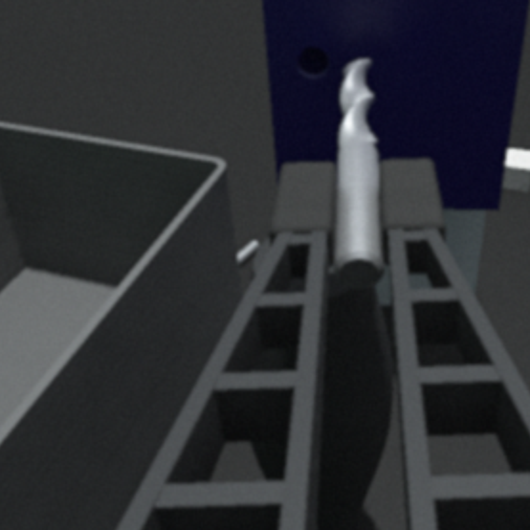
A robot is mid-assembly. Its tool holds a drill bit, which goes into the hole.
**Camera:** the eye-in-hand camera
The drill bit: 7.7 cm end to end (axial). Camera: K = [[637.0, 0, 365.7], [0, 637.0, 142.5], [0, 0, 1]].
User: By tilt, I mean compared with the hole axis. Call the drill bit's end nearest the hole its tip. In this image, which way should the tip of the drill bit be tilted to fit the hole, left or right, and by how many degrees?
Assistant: Right, 2 degrees
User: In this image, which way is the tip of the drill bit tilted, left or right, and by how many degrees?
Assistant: Left, 2 degrees
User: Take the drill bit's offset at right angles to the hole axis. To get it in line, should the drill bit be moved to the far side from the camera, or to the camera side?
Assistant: To the far side from the camera, 5 mm.
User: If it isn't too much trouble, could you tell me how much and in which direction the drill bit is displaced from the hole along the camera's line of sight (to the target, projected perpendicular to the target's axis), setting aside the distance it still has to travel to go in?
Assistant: 5 mm toward the camera
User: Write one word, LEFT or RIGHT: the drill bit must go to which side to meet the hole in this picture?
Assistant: LEFT
